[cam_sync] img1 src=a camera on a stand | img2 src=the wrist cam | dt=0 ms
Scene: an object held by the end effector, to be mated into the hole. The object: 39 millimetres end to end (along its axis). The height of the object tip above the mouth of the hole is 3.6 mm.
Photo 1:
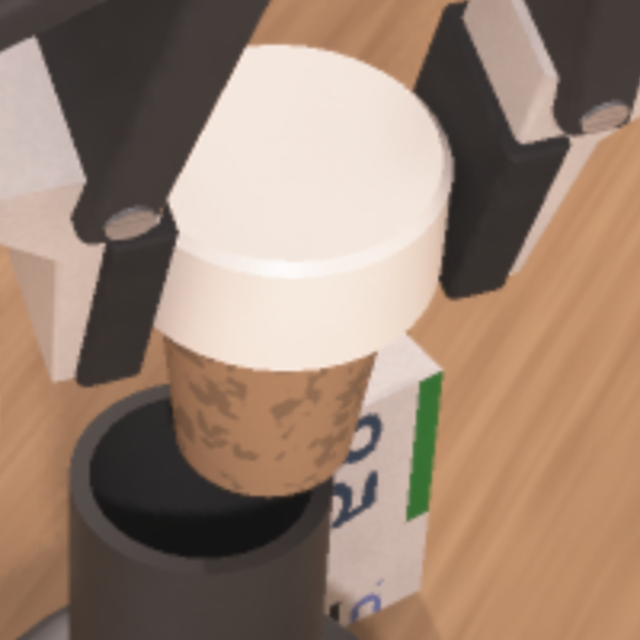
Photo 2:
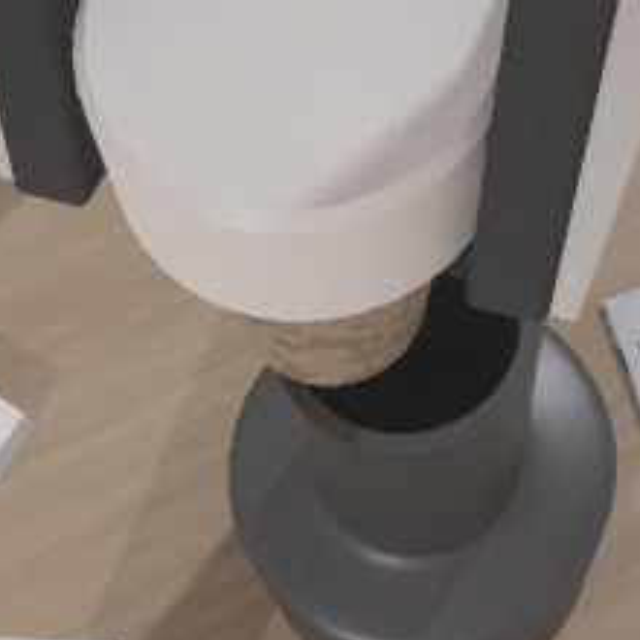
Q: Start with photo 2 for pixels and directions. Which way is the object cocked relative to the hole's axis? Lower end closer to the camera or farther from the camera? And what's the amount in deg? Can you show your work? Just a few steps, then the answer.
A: Lower end at (332, 298)
30 mm back along its center line: (304, 103)
If it were straight, that would be at (294, 122)
The difference has a component of 16.9 px farther from the camera
At about 12.05 px/mm, that's 16.9 / 12.05 = 1.4 mm
Its back end leans asin(1.4 / 30) = 3° that way, so its lower end points closer to the camera
=> 3° closer
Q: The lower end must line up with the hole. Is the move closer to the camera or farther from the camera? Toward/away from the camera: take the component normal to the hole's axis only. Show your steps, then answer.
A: Photo 2: lower end at (332, 298), hole at (404, 323)
Photo 1: lower end at (263, 428), hole at (201, 474)
Let g be the gap along the axis, d the offset away from photo 2's camera, and s the offset to the right in photo 2
s ≈ -6.7 mm
In photo 2 it looks 3.2 mm out along the axis: 0.41 g + 0.91 d + 0.05 s = 3.2
In photo 1 it looks 4.9 mm out along the axis: 0.69 g - 0.49 d - 0.54 s = 4.9
Solving: g = 3.5 mm, d = 2.3 mm
=> closer
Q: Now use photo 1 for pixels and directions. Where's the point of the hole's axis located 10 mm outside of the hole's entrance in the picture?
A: (204, 404)
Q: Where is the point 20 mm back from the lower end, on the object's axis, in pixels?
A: (274, 291)
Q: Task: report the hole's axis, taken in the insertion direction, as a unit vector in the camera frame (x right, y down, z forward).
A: [-0.02, 0.78, 0.63]
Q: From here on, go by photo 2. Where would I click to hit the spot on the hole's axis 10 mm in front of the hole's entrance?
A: (400, 277)
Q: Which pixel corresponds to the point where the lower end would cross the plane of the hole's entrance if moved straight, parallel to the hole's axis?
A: (335, 314)
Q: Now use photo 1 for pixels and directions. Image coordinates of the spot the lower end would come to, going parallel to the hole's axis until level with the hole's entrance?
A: (262, 452)
